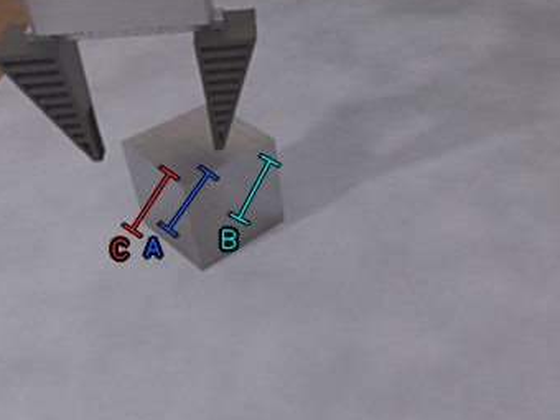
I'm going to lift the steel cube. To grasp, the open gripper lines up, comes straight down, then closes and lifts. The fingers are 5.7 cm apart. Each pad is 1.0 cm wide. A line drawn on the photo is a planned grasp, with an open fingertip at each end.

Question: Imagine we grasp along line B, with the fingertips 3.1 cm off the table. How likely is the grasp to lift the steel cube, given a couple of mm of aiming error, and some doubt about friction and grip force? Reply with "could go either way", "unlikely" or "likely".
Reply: unlikely
